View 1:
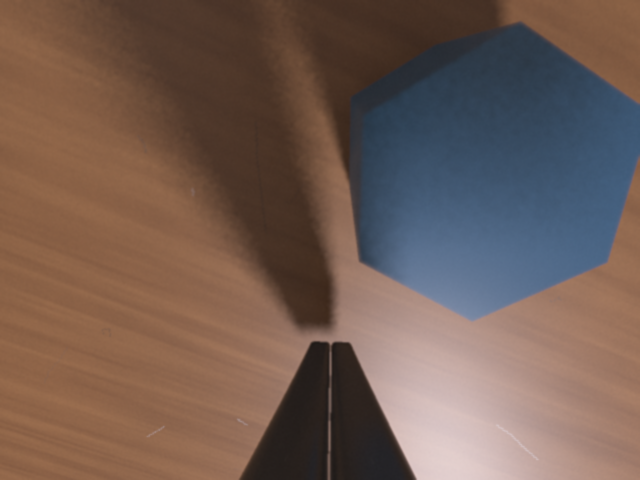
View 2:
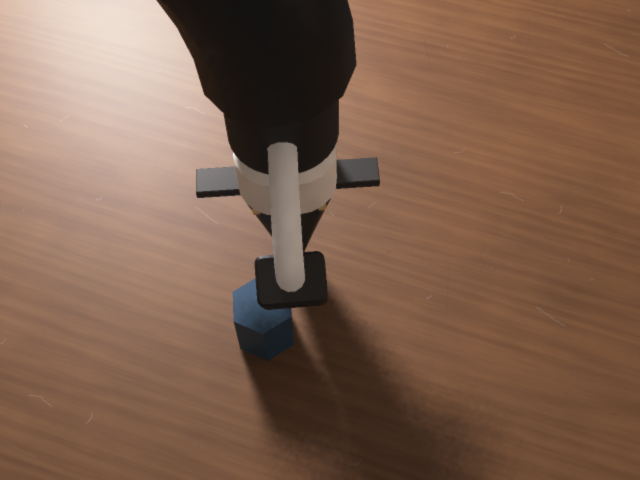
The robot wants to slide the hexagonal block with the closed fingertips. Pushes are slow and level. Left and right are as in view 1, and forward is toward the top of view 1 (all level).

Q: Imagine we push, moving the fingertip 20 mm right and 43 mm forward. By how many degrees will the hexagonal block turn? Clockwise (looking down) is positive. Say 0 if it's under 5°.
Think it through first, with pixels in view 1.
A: The push goes from [330, 363] to [433, 192].
In view 1, it goes mostly up.
The center of mass is at [450, 161]. Projected to the push's height, it's at [435, 149].
The push's line passes right of the center of mass.
Pushing up, right of the center of mass, turns it counterclockwise.
Answer: -29

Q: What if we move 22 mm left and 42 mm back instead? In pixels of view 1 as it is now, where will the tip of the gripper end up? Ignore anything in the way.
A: [249, 479]

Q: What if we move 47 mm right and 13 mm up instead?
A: [556, 410]

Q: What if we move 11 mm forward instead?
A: [330, 326]
